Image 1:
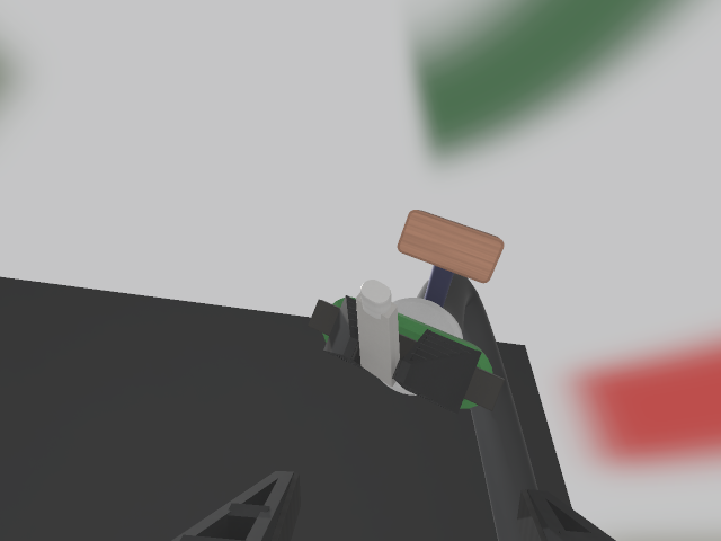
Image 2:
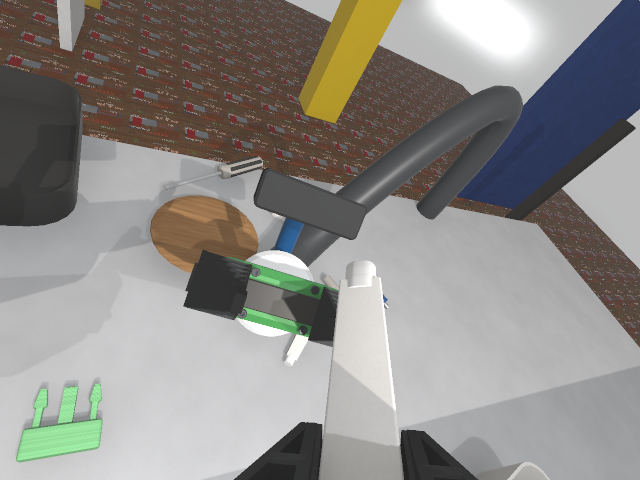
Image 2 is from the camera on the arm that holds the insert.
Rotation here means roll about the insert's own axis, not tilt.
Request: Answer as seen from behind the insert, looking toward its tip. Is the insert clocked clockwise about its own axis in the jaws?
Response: no

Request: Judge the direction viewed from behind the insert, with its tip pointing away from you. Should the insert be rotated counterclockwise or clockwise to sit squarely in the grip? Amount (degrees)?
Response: clockwise, 9 degrees
